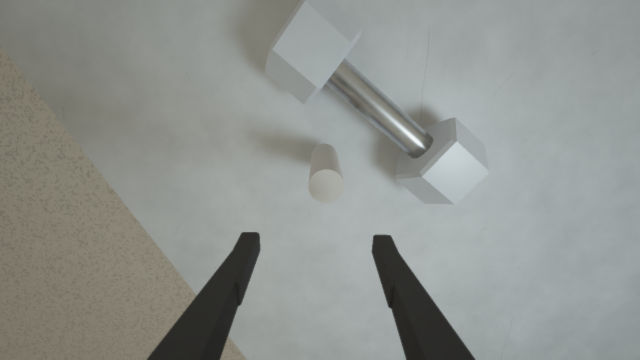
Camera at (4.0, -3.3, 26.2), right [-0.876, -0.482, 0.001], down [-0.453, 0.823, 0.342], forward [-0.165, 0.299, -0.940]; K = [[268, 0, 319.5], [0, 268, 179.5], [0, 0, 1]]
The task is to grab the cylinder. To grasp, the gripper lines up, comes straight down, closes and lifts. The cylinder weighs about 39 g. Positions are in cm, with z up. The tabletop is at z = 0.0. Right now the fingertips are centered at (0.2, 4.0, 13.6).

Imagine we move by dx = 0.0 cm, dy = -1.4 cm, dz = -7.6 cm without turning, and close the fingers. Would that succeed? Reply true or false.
true

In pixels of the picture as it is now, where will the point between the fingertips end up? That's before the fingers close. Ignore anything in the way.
(325, 175)

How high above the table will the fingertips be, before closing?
6.0 cm

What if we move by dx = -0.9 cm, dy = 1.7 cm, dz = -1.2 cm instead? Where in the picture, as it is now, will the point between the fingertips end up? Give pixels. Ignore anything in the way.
(316, 258)

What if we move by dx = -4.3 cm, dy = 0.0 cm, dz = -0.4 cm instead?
(381, 269)

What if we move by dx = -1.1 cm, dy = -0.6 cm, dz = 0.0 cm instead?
(339, 242)

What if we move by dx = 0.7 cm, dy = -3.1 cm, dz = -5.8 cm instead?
(329, 159)
